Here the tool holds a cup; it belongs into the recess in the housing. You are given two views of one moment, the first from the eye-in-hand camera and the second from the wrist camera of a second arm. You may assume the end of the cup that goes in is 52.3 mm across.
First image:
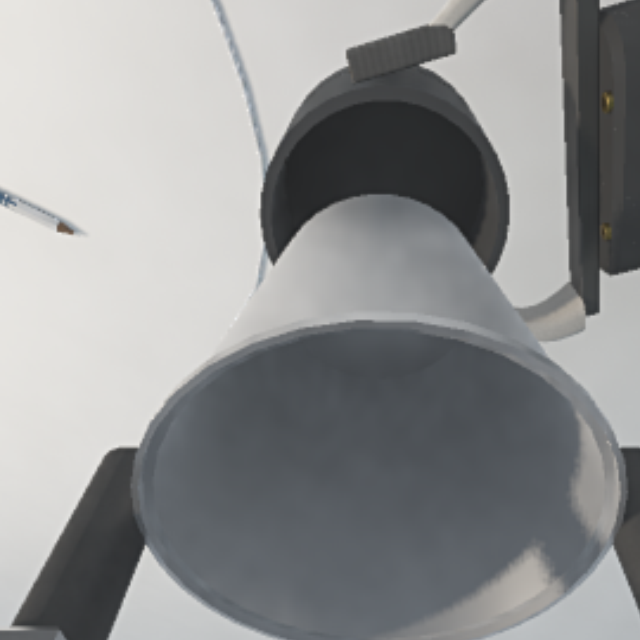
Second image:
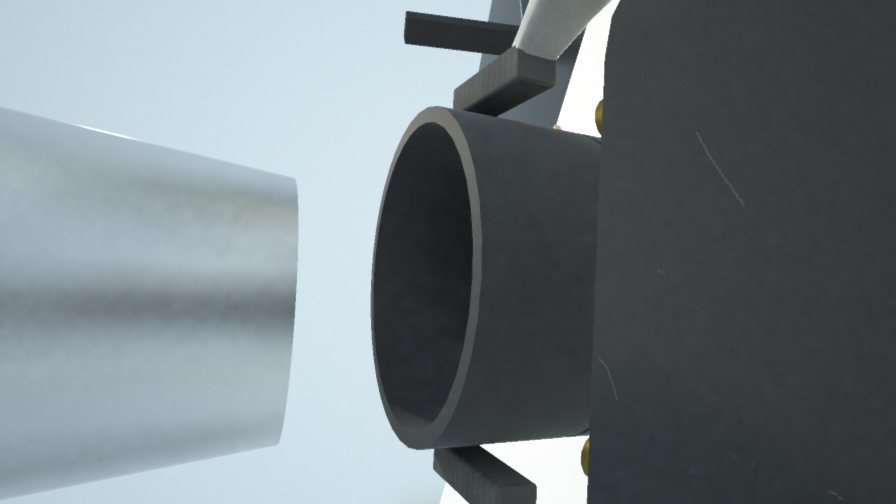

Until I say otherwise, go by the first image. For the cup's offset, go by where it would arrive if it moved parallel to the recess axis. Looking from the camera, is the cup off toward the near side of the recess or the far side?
Far side
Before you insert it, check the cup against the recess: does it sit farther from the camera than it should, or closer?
Farther
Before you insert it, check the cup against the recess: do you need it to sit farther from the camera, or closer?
Closer
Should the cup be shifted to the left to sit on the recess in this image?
No
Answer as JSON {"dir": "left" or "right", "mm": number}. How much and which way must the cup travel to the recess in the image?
{"dir": "right", "mm": 1.7}
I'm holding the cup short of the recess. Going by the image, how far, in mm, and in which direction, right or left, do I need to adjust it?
1.7 mm, right
